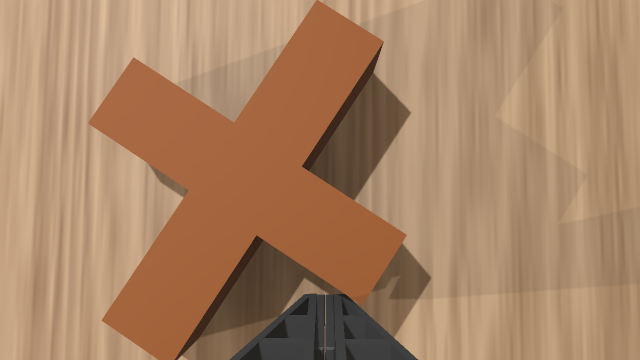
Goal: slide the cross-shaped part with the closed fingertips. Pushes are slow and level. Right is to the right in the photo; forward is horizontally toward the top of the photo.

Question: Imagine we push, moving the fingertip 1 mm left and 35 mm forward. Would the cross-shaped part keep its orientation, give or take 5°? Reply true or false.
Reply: false

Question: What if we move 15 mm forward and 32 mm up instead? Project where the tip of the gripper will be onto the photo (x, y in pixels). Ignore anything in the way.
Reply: (324, 278)

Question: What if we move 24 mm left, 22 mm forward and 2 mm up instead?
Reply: (247, 240)
